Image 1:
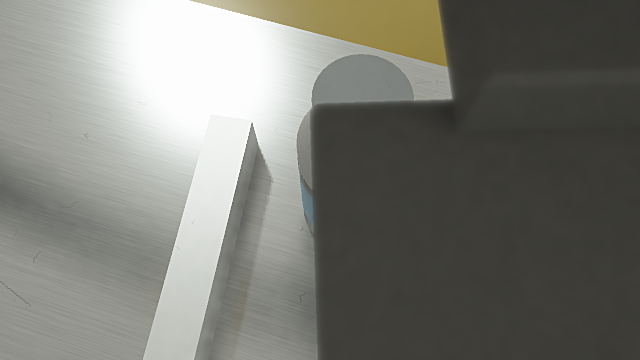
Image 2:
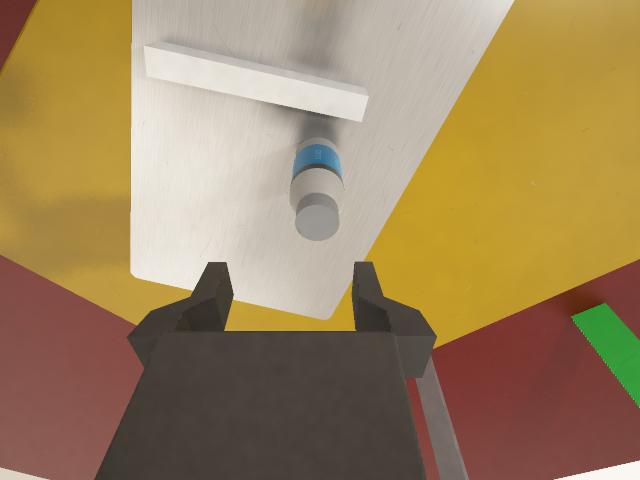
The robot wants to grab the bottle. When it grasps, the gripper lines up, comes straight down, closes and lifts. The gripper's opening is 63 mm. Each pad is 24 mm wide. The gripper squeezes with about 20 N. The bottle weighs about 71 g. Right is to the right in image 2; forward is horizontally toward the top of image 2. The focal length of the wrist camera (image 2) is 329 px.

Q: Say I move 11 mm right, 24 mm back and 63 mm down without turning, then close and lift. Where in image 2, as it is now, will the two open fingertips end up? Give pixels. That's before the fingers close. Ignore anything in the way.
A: (270, 241) and (359, 241)

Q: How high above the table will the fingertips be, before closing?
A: 82 mm

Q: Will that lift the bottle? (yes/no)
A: no

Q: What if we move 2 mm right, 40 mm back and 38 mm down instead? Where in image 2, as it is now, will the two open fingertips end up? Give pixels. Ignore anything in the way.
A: (254, 282) and (347, 282)

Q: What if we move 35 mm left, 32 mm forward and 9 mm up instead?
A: (132, 241) and (277, 241)

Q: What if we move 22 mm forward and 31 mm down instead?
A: (235, 210) and (350, 210)

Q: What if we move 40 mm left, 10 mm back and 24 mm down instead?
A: (173, 263) and (280, 263)

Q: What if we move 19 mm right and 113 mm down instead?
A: (284, 177) and (364, 177)

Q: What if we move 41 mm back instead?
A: (241, 328) and (348, 328)

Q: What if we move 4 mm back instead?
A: (231, 285) and (352, 284)

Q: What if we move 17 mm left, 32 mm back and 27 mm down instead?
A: (221, 284) and (319, 284)
